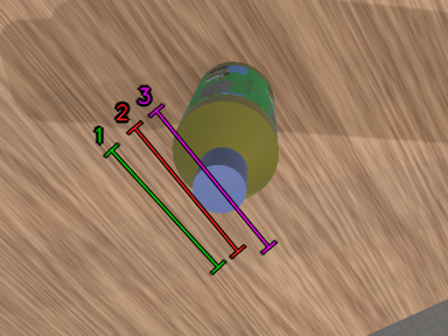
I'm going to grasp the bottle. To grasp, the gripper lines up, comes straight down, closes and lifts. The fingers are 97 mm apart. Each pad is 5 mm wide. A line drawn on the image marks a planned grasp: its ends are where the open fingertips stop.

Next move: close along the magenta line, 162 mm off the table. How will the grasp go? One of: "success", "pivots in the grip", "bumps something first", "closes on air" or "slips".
success
